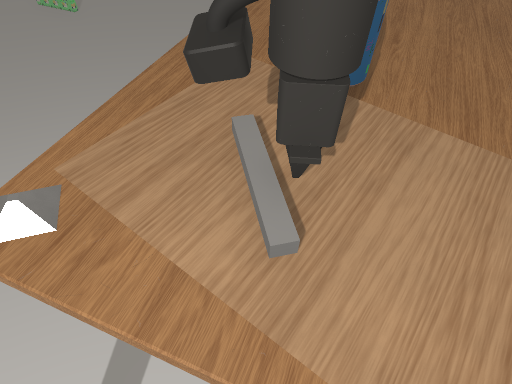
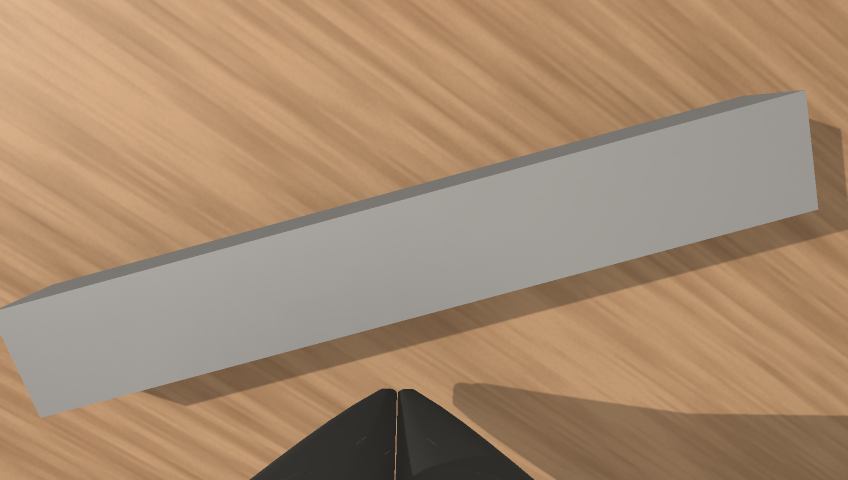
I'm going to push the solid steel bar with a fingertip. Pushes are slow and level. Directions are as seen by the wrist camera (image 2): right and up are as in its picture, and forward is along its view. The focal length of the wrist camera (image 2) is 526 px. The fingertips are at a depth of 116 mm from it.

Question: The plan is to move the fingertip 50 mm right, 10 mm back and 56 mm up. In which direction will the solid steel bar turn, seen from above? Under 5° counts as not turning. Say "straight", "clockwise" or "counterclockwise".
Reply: counterclockwise
